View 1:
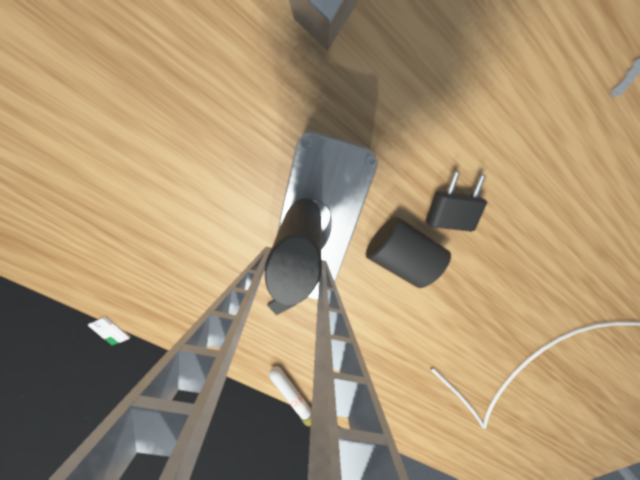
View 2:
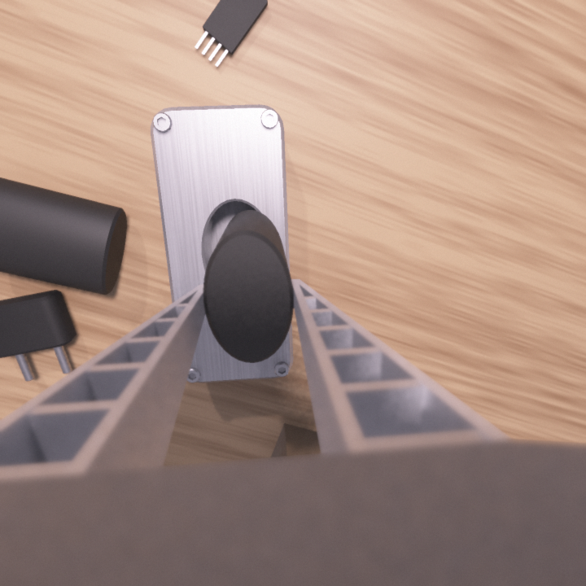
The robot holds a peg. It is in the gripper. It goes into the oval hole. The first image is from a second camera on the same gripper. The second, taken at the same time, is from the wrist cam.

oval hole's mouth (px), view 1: (309, 230)
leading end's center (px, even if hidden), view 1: (301, 226)
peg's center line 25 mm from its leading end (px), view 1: (298, 244)
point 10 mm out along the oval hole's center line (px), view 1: (308, 236)
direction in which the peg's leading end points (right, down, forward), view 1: [0.01, -0.45, 0.89]
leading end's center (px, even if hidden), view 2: (252, 259)
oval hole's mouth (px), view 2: (238, 253)
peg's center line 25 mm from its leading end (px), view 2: (251, 274)
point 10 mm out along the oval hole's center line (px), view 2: (237, 259)
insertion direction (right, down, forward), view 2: [-0.07, -0.29, 0.95]
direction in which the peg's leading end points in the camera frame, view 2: [-0.07, -0.29, 0.95]
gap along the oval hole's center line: 2.1 mm
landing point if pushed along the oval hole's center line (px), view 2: (252, 258)
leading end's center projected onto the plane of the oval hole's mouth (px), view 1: (301, 225)
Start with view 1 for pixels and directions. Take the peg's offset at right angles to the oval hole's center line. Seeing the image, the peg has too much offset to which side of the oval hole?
The left
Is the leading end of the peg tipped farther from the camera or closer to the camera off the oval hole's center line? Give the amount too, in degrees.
0°
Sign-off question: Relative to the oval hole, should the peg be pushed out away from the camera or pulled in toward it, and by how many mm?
Out away from the camera, 2.8 mm
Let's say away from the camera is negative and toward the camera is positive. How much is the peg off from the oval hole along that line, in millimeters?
+2.8 mm
